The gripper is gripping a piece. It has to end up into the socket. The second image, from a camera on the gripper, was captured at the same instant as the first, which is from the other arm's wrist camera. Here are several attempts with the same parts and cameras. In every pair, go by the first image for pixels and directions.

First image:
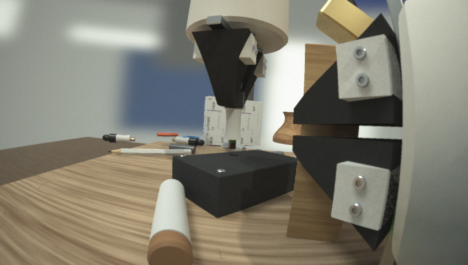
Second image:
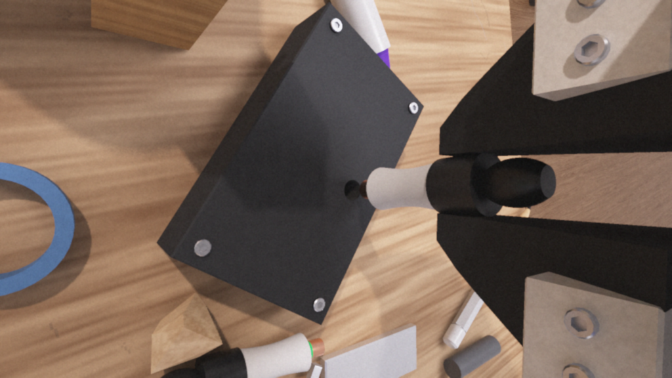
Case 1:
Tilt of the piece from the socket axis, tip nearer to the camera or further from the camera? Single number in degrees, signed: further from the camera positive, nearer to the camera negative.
3.3
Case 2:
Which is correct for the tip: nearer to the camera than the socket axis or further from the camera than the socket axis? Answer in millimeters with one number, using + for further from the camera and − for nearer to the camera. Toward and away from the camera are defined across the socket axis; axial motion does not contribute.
0.1
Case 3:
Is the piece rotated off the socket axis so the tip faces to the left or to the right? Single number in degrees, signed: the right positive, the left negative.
1.2

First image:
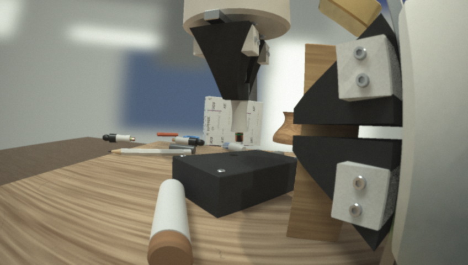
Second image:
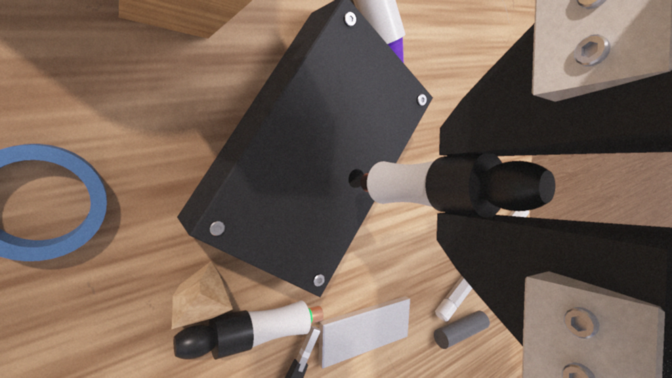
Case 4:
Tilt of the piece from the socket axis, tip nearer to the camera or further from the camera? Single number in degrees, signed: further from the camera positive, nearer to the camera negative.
6.6
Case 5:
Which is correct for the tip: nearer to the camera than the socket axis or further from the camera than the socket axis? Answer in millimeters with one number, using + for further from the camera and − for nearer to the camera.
-1.2
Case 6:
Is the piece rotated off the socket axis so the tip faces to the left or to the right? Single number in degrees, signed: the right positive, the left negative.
3.8

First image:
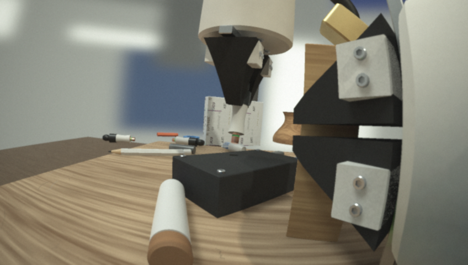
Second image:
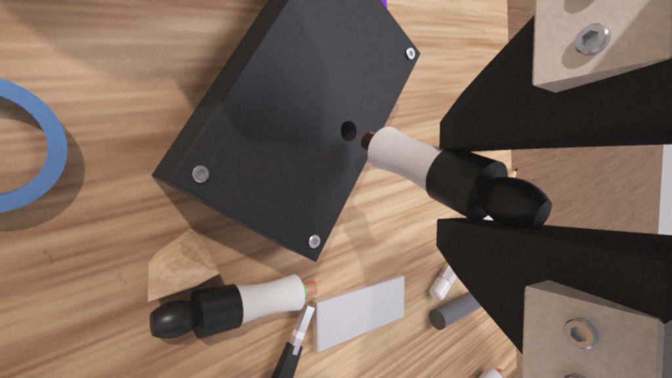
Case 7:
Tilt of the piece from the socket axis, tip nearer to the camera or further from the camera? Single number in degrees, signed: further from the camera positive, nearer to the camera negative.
-16.0
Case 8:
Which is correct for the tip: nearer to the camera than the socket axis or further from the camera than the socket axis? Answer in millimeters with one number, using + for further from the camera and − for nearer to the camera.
3.6
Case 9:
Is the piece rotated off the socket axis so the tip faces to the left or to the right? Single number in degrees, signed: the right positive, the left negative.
-4.4

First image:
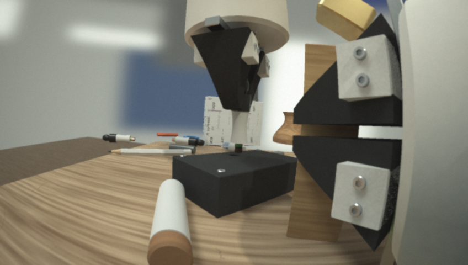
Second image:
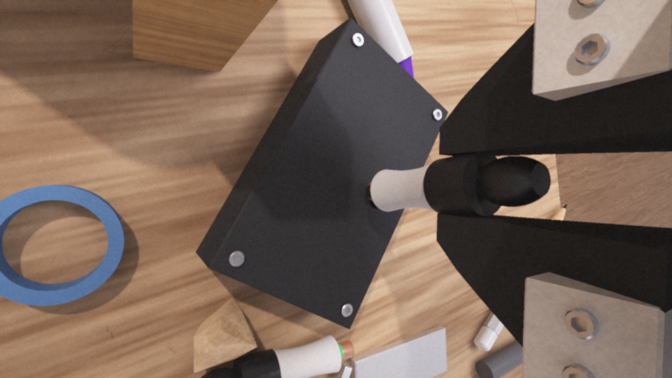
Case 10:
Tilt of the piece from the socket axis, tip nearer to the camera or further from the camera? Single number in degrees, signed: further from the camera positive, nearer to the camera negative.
4.4
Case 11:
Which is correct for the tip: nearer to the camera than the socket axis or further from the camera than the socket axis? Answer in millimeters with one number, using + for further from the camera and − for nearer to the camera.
-3.8
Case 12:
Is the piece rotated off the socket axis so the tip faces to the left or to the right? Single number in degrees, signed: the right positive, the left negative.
1.4
